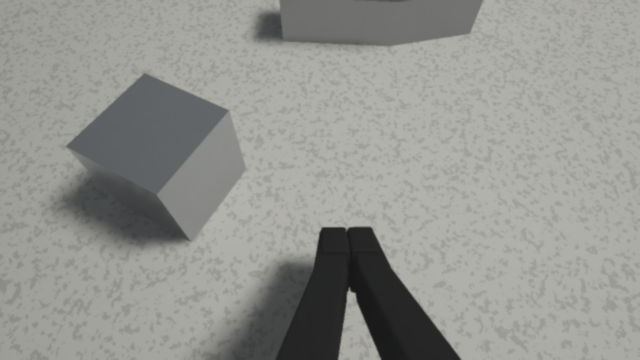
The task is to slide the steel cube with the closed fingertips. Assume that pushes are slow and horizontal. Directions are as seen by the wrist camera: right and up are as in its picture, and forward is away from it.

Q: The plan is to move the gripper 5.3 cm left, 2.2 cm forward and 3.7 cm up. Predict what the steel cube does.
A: It slides, and turns counterclockwise by about 20° (seen from above).
